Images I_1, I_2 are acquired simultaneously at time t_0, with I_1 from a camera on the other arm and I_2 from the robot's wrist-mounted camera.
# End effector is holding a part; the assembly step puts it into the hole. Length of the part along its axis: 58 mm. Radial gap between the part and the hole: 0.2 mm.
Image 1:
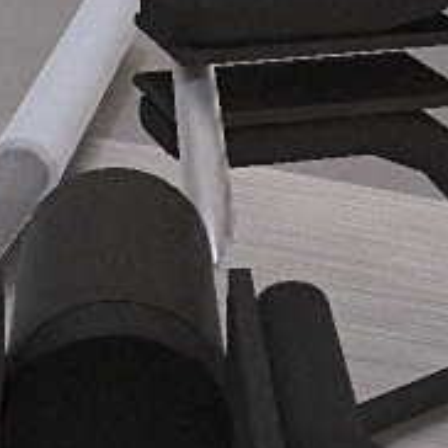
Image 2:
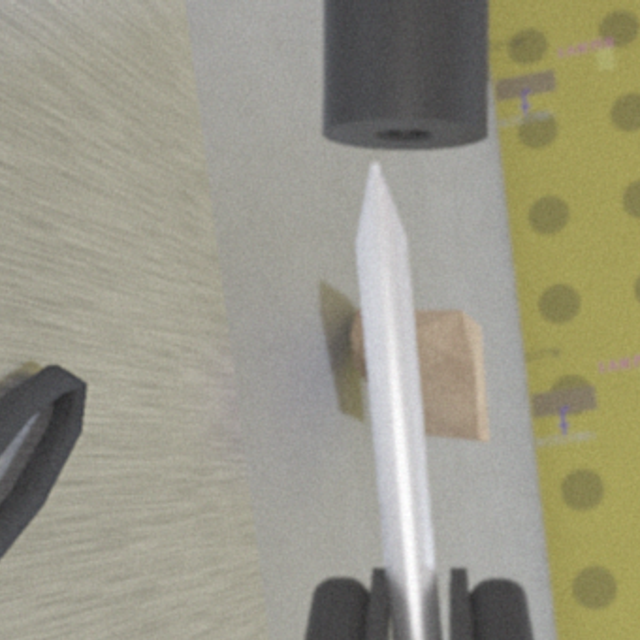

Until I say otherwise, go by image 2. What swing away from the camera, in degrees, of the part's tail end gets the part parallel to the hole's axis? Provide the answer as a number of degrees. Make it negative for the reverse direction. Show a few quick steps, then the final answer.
If it were straight, the part would be seen about 80° from end-on
It's seen about 80° from end-on
Its tail end leans 80 - 80 = 0°
=> 0

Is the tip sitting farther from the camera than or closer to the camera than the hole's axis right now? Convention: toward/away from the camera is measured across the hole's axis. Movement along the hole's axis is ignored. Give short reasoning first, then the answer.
Image 2: tip at (374, 163), hole at (405, 135)
Image 1: tip at (215, 265), hole at (115, 256)
Let g be the gap along the axis, d the offset away from image 2's camera, and s the offset to the right in image 2
s ≈ -2.2 mm
In image 2 it looks 1.9 mm out along the axis: 0.98 g + 0.19 d = 1.9
In image 1 it looks 6.8 mm across the axis (right is positive): -1.0 d - 0.02 s = 6.8
Solving: g = 3.2 mm, d = -6.8 mm
=> closer

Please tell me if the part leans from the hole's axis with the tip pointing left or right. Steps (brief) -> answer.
Tip at (374, 163)
30 mm back along its center line: (412, 588)
If it were straight, that would be at (372, 589)
The difference has a component of 40.1 px right
At about 14.09 px/mm, that's 40.1 / 14.09 = 2.8 mm
Its tail end leans asin(2.8 / 30) = 5° that way, so its tip points left
=> left

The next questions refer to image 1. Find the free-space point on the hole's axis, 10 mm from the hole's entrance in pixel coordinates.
(115, 201)

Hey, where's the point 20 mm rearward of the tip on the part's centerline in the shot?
(201, 143)

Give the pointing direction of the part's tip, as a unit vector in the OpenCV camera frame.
[0.00, 0.42, -0.91]

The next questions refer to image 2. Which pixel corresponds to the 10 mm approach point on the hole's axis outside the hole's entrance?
(404, 269)

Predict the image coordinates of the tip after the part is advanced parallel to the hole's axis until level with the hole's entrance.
(375, 116)

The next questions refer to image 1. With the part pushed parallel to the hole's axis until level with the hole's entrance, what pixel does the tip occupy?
(218, 284)

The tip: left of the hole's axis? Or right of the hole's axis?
right
